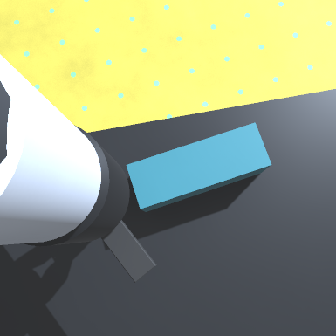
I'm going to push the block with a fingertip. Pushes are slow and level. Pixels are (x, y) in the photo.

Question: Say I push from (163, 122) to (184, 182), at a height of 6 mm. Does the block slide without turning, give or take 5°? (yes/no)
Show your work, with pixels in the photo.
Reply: In the photo, it goes mostly down.
The center of mass is at (198, 169).
The push's line passes left of the center of mass.
Pushing down, left of the center of mass, turns it counterclockwise.
Answer: no
